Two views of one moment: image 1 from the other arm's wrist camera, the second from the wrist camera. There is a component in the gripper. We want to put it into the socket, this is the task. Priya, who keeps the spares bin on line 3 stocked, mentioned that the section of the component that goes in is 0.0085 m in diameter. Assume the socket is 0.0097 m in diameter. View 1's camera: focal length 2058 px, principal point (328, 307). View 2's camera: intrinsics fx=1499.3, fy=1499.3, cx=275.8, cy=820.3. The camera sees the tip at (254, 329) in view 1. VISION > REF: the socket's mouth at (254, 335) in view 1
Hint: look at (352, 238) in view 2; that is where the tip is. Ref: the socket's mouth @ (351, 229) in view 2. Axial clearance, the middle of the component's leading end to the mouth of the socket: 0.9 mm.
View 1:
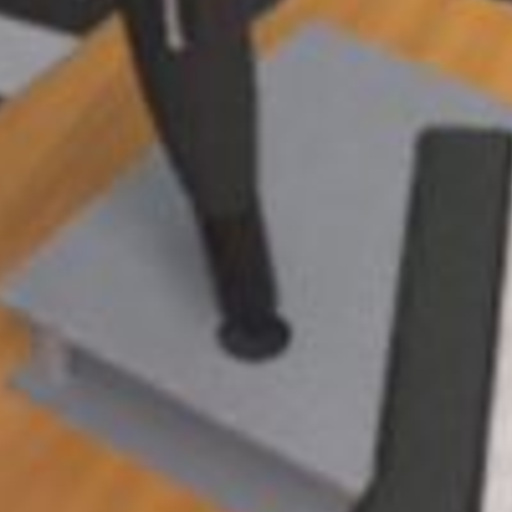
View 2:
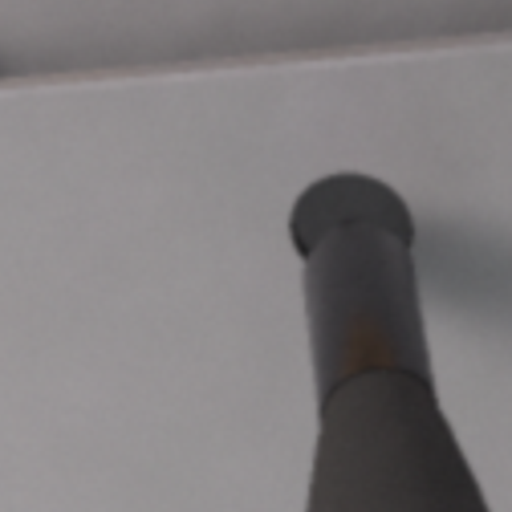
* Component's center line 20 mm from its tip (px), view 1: (226, 203)
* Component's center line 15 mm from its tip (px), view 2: (371, 365)
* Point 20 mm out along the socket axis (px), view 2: (323, 403)
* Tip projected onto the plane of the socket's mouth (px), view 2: (353, 231)
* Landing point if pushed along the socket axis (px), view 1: (254, 334)

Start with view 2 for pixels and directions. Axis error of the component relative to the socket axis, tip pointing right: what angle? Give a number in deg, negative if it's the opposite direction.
-10.8

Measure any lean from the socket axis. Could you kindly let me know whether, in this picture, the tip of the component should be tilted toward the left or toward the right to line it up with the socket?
The tip should be tilted toward the right.

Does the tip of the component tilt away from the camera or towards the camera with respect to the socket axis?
Away

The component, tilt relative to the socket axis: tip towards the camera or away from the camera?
Away

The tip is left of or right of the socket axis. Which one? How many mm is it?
0 mm

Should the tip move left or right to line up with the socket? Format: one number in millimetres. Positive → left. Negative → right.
0
